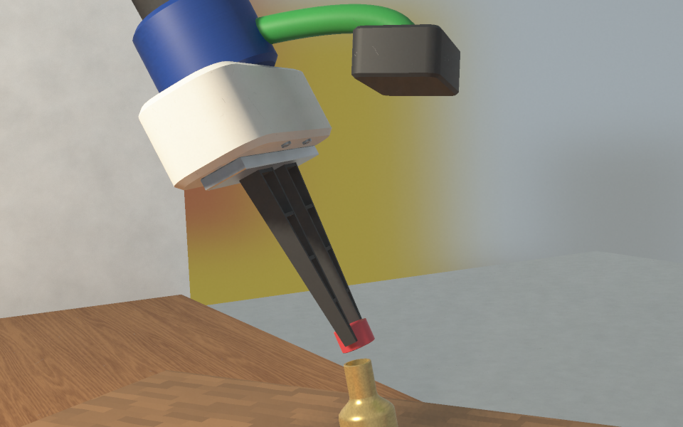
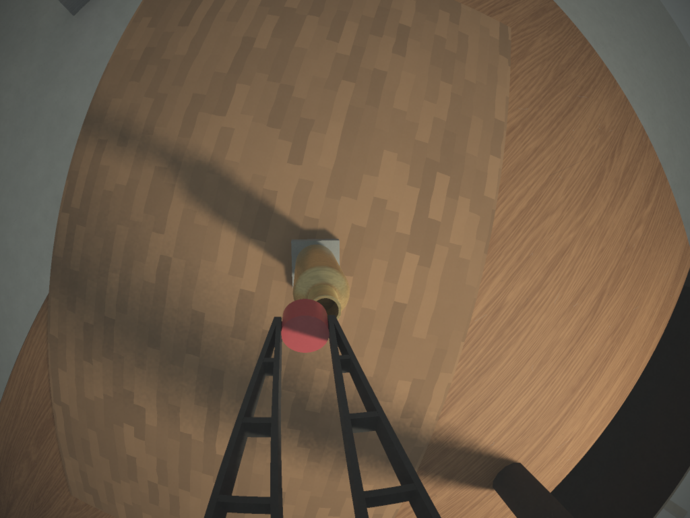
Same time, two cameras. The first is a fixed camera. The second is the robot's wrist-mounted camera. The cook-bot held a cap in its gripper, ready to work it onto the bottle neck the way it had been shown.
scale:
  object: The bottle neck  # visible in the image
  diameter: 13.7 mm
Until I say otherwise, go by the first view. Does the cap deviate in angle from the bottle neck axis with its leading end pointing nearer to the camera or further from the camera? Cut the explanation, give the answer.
Nearer

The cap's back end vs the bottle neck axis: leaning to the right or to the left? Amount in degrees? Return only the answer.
Left, 14 deg

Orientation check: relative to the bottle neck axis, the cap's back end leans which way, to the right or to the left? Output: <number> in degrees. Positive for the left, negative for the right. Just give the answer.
14

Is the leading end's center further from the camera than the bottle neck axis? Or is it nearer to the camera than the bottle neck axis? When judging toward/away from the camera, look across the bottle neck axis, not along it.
Further

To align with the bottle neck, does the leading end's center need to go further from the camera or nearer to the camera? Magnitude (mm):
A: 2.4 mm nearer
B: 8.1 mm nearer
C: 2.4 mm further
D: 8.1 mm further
B
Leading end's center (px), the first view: (359, 346)
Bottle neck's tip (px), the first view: (357, 362)
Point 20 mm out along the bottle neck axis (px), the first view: (349, 322)
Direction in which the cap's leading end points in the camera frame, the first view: [0.41, 0.91, -0.02]
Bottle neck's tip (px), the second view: (325, 311)
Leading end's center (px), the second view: (304, 317)
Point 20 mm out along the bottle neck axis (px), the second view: (329, 330)
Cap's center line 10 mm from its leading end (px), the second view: (305, 332)
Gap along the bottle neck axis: 6.0 mm
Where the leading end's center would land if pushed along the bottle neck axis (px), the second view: (304, 311)
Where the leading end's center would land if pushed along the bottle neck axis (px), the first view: (361, 357)
